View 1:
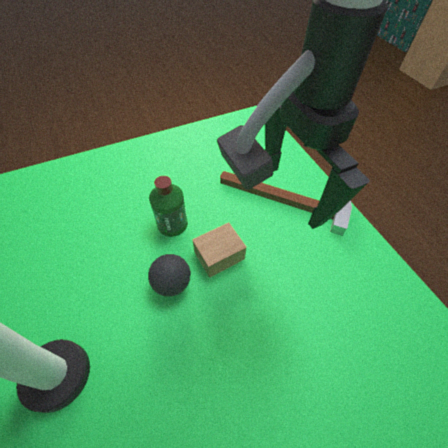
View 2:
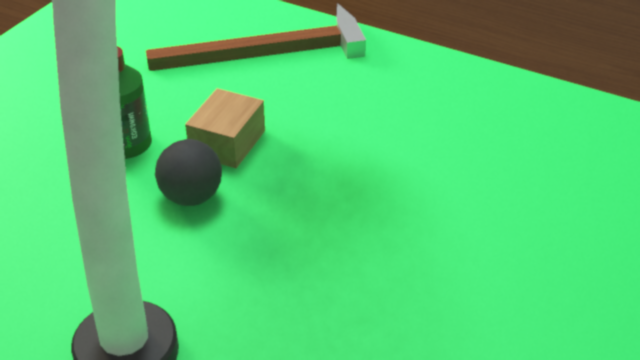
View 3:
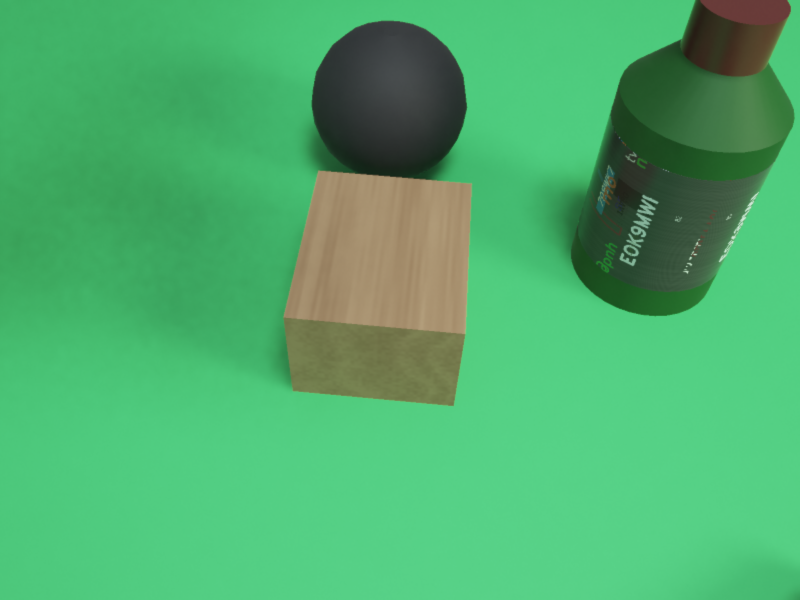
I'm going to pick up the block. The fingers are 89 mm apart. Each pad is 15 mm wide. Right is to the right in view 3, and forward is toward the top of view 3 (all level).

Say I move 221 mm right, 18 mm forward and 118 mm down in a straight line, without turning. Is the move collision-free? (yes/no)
yes
